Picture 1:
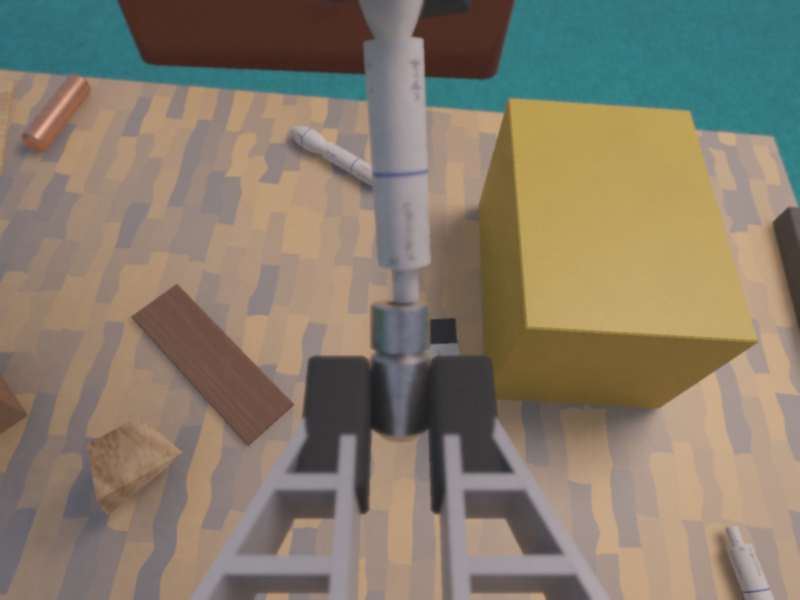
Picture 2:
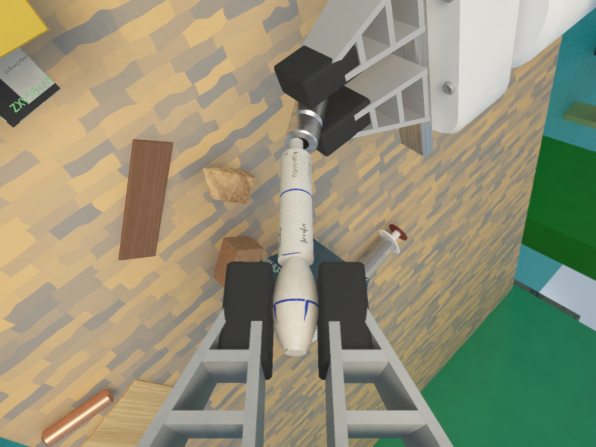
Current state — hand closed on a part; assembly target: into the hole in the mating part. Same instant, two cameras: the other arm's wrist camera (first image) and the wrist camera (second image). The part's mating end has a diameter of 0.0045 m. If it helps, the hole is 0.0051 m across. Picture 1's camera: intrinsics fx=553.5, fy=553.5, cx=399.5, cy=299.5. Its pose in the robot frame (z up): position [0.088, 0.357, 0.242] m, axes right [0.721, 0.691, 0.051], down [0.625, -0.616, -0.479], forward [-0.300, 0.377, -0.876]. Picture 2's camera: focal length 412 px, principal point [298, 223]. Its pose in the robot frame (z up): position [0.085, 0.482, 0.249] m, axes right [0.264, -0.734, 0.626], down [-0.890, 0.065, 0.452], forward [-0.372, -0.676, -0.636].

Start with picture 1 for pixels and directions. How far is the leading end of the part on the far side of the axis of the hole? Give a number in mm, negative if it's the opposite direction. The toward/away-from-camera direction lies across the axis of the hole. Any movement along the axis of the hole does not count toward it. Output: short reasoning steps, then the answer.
Picture 1: tip at [406, 299], hole at [399, 303]
Picture 2: tip at [296, 142], hole at [300, 143]
Let g be the gap along the axis, d the offset away from picture 1's camera, and s the offset to the right in picture 1
s ≈ 1.1 mm
In picture 1 it looks 0.7 mm out along the axis: 0.99 g + 0.15 d = 0.7
In picture 2 it looks -1.5 mm across the axis (right is positive): -0.9 d - 0.44 s = -1.5
Solving: g = 0.5 mm, d = 1.1 mm
So: +1.1
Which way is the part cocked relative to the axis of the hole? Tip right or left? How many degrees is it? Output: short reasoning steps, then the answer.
Tip at [406, 299]
30 mm back along its center line: [397, 120]
If it were straight, that would be at [406, 123]
The difference has a component of 9.1 px left
At about 6.1 px/mm, that's 9.1 / 6.1 = 1.5 mm
Its back end leans asin(1.5 / 30) = 3° that way, so its tip points right
So: right, 3 degrees
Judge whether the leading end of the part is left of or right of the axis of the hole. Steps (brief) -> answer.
Tip at [406, 299], hole at [399, 303]
Gap along the axis ≈ 0.6 mm
Pushed straight in, it lands at [406, 302]
Its miss has a component of 6.1 px right
Scale that way ≈ 5.7 px/mm
Offset = 6.1 / 5.7 = 1.1 mm
So: right
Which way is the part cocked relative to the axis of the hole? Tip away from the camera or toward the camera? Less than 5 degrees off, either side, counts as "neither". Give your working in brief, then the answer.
If it were straight, the part would be seen about 82° from end-on
It's seen about 72° from end-on
Its back end leans 82 - 72 = 10° toward the camera, so its tip points away from the camera
So: away
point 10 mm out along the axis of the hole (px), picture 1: [399, 245]
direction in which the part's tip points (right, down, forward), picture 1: [0.05, 0.95, 0.32]
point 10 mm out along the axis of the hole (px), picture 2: [294, 167]
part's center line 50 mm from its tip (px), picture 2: [295, 291]
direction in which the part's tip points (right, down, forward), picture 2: [0.00, -0.83, 0.55]
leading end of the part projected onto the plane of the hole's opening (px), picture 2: [296, 141]
